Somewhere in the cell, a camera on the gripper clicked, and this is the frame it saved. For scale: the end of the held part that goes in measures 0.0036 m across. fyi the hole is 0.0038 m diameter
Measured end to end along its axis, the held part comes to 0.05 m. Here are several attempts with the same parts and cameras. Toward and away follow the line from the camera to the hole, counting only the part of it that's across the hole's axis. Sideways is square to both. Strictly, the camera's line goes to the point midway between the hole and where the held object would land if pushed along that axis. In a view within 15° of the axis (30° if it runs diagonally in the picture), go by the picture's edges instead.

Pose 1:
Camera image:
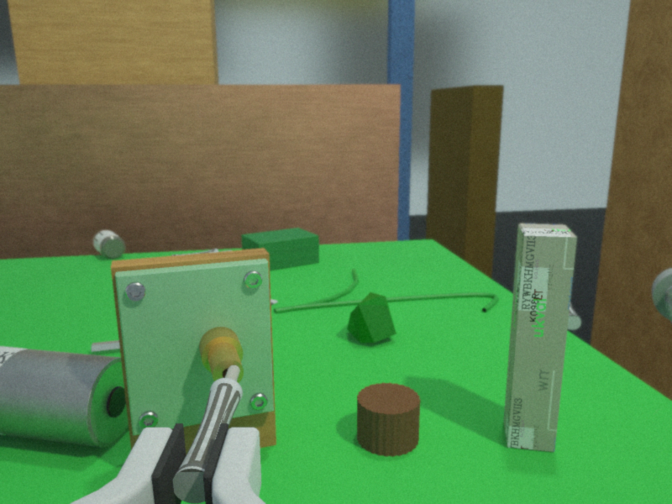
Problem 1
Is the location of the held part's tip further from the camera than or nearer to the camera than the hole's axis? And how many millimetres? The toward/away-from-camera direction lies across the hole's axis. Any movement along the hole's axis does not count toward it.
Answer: 1 mm nearer
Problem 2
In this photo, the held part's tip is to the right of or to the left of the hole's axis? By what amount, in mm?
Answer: 2 mm right

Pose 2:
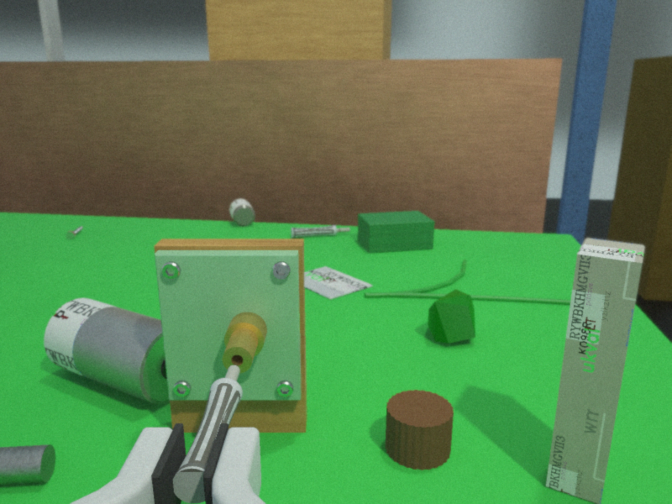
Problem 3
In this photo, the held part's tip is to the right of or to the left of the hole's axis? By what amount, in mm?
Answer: 0 mm

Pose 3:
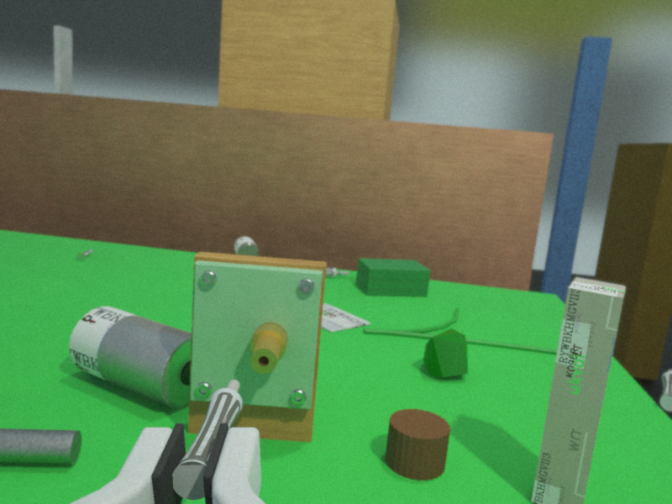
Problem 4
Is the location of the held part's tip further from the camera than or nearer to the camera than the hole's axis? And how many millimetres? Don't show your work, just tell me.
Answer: 1 mm nearer
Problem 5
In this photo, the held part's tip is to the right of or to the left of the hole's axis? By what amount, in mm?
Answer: 6 mm left

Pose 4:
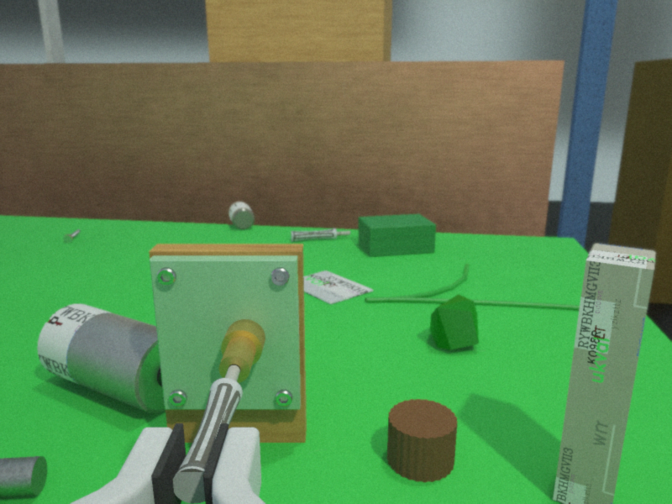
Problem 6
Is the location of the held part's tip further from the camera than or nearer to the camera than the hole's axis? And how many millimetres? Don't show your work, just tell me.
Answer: 0 mm
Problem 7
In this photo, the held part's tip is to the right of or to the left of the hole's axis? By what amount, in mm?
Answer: 0 mm

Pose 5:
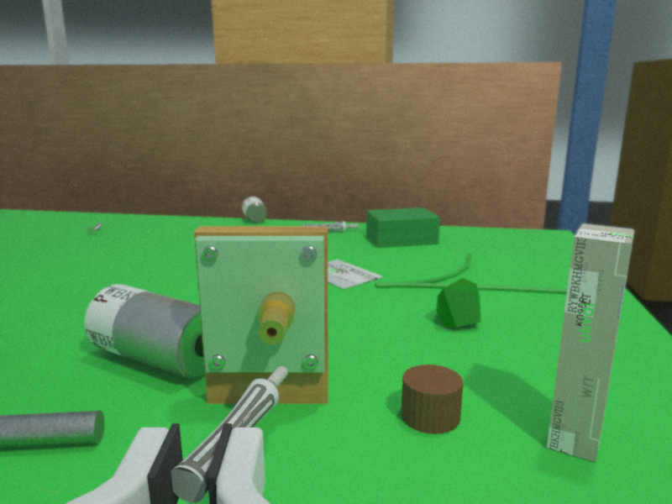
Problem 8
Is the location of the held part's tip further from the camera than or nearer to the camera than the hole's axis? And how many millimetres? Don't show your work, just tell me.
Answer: 3 mm nearer
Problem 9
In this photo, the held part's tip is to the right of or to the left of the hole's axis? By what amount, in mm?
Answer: 6 mm right

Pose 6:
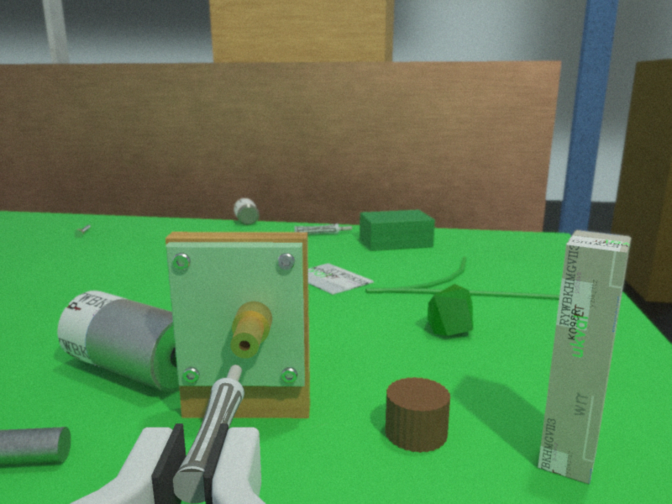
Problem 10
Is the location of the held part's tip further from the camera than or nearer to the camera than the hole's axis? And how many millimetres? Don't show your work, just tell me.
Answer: 0 mm
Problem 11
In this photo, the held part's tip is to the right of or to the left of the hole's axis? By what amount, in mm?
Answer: 0 mm

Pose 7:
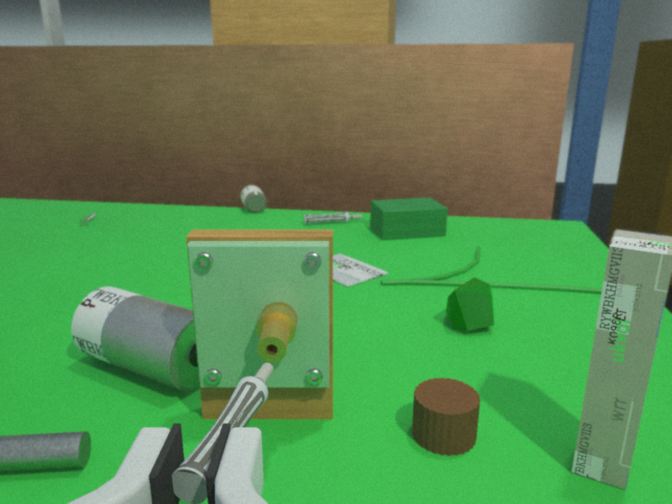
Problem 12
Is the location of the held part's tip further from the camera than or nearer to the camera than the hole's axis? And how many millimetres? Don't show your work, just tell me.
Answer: 0 mm
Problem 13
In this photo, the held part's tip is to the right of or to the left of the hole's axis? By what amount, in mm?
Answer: 0 mm

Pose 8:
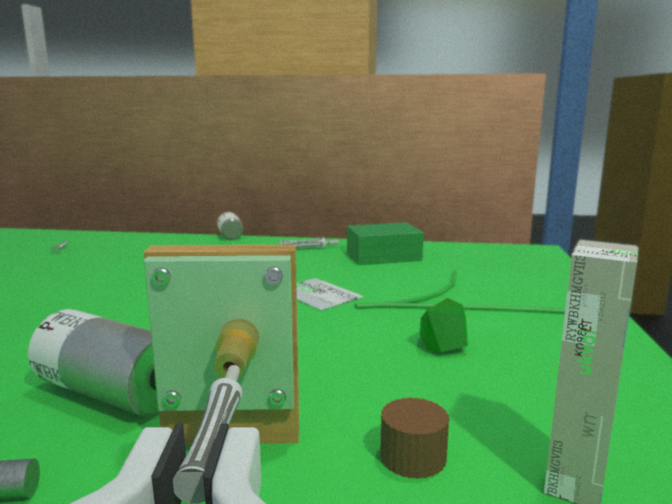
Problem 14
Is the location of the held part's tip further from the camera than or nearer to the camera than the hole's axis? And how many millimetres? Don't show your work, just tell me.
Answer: 1 mm nearer
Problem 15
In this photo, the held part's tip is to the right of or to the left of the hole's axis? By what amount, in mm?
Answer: 2 mm right
